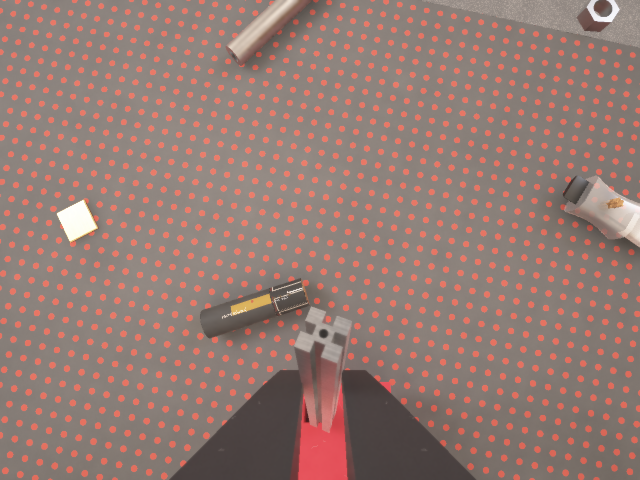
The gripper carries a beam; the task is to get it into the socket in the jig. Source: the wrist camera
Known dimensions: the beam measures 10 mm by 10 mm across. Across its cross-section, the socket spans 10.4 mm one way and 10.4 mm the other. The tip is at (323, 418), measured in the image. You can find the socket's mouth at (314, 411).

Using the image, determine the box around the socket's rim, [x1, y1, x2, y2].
[304, 400, 324, 422]
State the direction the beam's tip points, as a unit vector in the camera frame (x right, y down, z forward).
[0.00, 0.56, 0.83]
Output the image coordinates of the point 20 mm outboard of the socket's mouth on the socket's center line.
(314, 403)
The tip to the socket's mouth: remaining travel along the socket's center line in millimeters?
Can't tell exactly when looking along the axis: roughly 0 to 17 mm. A side view would help.
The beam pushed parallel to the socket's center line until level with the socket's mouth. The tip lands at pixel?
(323, 420)
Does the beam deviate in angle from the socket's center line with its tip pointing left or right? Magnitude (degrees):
0 degrees
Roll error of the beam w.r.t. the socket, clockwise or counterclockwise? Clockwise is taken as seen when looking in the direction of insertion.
clockwise
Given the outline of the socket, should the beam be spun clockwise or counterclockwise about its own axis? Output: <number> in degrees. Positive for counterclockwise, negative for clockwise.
21
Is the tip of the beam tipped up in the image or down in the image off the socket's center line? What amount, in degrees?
0 degrees
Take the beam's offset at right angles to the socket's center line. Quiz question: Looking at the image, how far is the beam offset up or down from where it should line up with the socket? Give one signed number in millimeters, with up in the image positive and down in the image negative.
-4.3 mm
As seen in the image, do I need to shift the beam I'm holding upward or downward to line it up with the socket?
upward
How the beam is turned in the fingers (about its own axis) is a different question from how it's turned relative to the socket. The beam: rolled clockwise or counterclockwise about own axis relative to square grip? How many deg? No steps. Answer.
21 degrees clockwise
